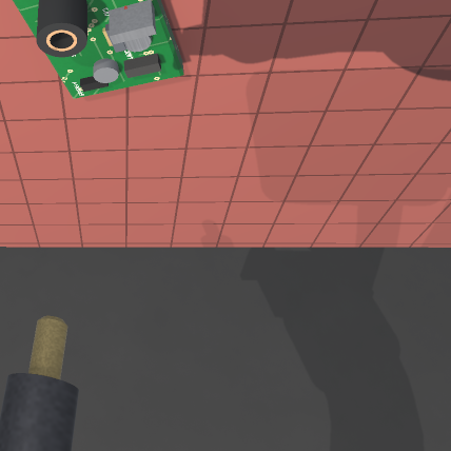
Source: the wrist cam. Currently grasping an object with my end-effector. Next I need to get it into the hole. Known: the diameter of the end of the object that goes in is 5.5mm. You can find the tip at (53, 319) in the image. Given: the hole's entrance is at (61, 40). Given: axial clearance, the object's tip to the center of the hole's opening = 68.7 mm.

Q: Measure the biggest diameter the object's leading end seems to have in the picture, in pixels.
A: 22

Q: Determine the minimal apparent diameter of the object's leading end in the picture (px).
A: 7

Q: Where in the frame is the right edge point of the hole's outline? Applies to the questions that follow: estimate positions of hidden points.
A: (73, 40)

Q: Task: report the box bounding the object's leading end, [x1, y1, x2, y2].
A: [42, 315, 63, 323]

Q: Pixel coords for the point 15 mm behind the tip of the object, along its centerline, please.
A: (38, 409)

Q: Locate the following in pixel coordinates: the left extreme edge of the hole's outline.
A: (49, 40)

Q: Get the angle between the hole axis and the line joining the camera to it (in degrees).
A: 48

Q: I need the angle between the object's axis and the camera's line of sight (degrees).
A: 73

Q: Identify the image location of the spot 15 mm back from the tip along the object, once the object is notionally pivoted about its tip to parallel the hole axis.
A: (50, 411)

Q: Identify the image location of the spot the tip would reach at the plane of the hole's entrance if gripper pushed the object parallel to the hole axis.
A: (61, 32)

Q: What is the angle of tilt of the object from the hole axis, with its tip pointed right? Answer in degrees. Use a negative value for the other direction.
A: 7

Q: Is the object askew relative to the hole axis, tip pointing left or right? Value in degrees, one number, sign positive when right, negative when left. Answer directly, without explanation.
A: 7

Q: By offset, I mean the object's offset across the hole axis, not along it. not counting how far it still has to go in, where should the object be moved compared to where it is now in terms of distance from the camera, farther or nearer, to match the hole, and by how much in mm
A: farther, 2.9 mm

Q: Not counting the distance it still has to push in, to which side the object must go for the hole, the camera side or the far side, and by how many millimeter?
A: To the far side, 2.9 mm.

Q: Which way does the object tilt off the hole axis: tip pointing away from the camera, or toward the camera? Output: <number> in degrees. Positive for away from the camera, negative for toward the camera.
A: 1
